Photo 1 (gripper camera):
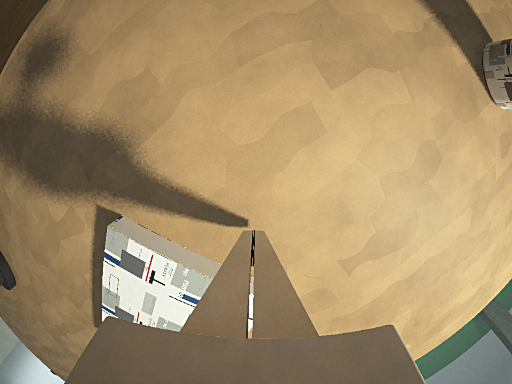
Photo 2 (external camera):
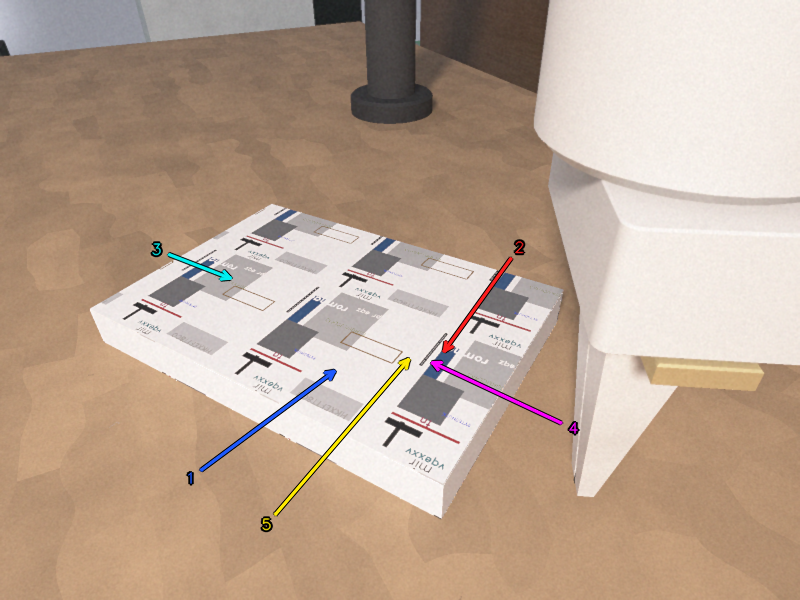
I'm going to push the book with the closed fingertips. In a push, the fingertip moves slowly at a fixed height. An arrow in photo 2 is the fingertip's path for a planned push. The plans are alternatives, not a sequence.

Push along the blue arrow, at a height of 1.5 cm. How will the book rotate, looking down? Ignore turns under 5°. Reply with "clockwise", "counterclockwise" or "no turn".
counterclockwise

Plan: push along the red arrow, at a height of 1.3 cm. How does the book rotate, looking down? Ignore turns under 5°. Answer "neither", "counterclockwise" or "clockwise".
clockwise
